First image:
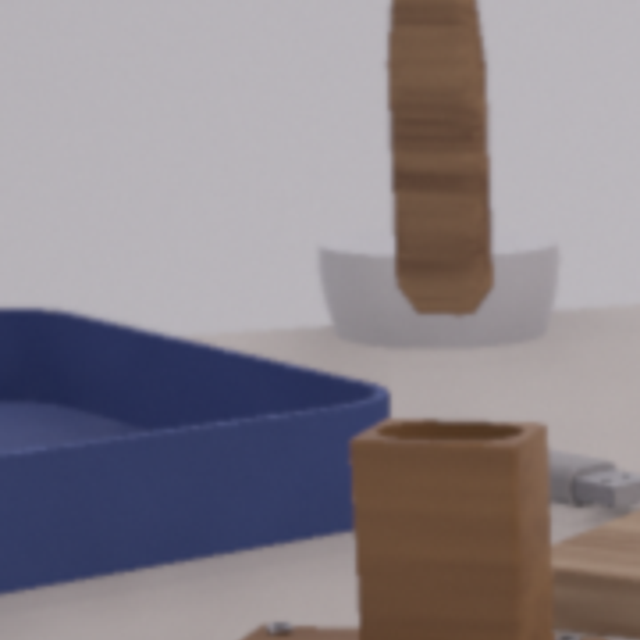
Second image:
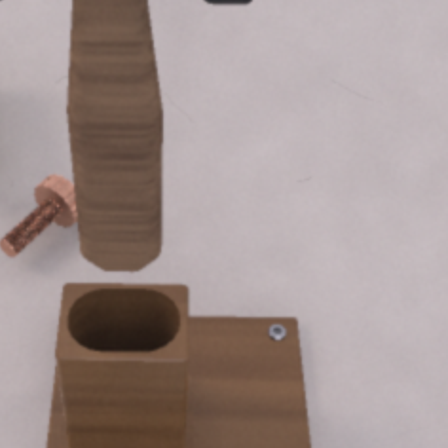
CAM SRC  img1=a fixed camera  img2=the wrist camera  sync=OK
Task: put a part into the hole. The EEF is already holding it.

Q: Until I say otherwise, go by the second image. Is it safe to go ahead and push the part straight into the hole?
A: Yes. It's lined up and straight, so slide it straight in.
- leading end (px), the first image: [446, 312]
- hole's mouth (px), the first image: [450, 431]
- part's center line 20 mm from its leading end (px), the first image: [440, 176]
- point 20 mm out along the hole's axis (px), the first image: [445, 297]
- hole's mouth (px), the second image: [123, 319]
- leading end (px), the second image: [121, 262]
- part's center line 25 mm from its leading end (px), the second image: [117, 163]
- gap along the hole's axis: 17.7 mm
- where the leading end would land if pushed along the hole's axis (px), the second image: [123, 319]
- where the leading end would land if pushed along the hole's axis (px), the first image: [450, 431]
